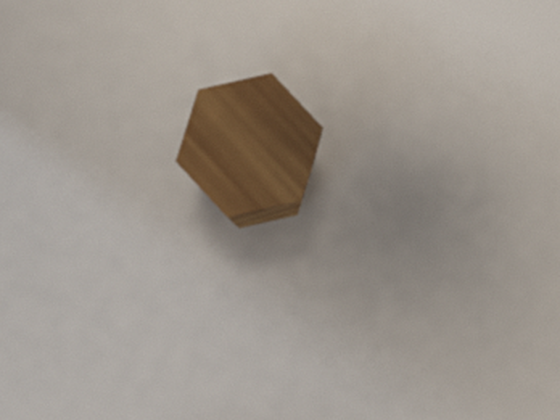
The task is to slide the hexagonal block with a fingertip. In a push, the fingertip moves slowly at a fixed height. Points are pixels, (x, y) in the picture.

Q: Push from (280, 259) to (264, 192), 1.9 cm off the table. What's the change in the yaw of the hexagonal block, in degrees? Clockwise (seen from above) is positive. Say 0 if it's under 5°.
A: 0
